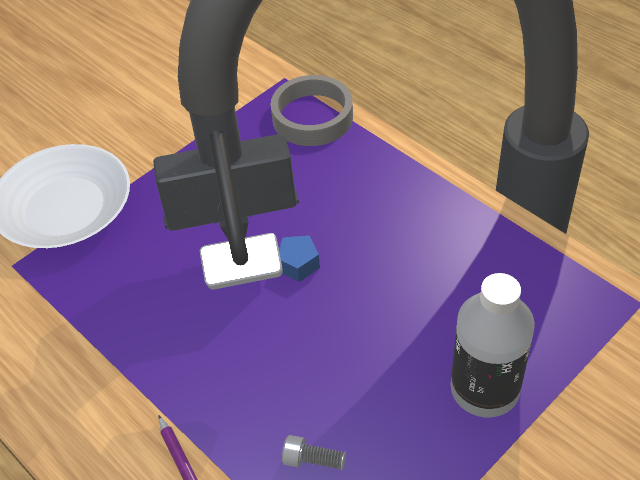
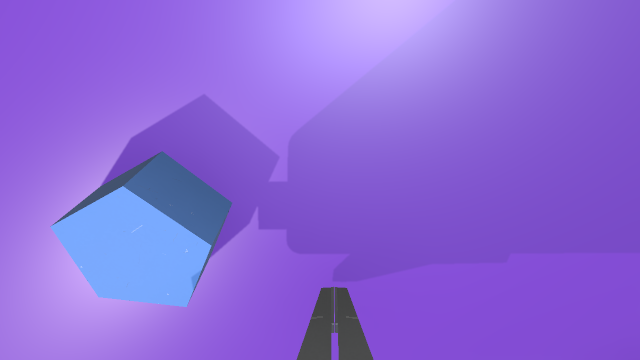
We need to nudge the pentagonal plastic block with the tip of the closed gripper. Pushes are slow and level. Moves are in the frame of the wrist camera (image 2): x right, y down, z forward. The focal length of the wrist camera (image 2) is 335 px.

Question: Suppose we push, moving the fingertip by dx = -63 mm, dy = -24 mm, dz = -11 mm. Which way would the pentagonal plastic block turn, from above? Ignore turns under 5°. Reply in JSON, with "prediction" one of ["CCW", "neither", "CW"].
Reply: {"prediction": "CW"}

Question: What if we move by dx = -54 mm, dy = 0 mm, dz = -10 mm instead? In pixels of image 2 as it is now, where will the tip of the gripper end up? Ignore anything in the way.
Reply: (172, 301)
